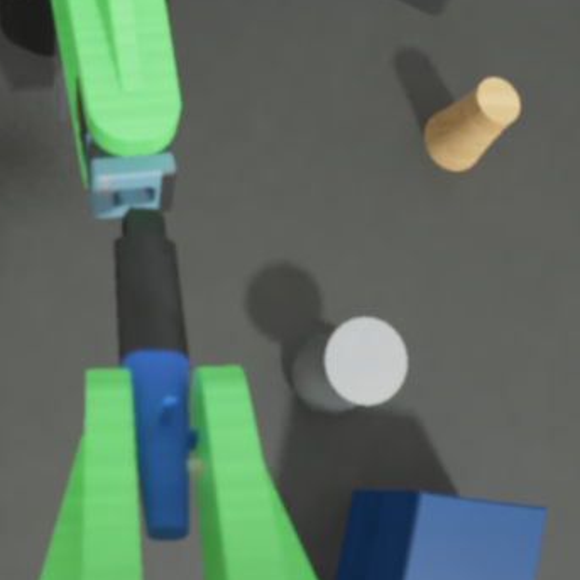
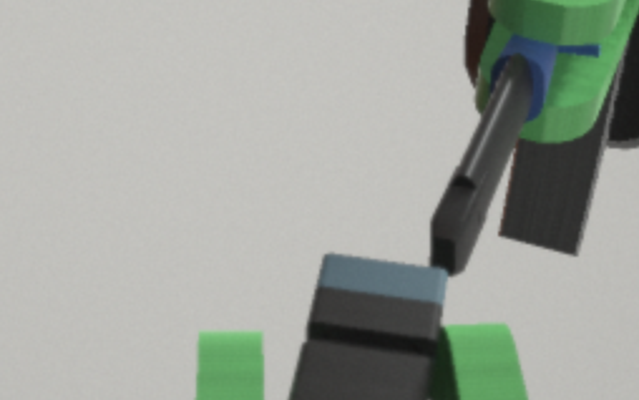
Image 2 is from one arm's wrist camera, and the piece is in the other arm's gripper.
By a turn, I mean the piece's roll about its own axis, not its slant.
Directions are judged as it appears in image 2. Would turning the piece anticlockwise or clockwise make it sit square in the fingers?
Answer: Clockwise
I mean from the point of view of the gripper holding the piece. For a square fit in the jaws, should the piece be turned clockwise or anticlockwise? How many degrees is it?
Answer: Anticlockwise, 6°
